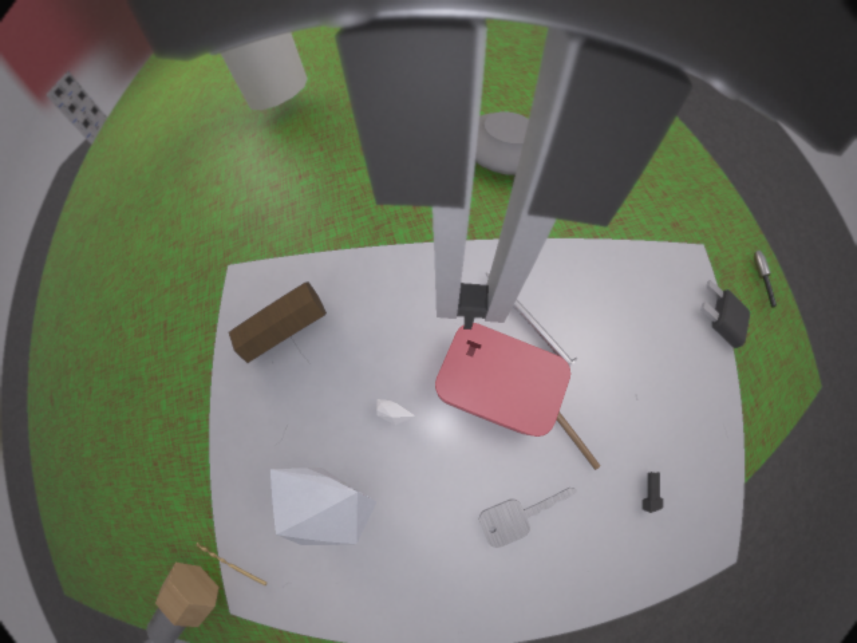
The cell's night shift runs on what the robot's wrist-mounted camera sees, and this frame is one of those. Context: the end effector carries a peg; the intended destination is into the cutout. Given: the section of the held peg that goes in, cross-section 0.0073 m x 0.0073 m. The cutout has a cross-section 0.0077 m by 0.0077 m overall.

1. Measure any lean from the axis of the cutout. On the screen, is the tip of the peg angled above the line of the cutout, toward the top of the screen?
No
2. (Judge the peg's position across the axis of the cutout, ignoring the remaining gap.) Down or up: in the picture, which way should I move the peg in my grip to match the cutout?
down
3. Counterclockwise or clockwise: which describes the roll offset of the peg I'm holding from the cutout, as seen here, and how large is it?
Counterclockwise, 18°.
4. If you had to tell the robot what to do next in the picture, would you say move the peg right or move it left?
I'd say move it right.
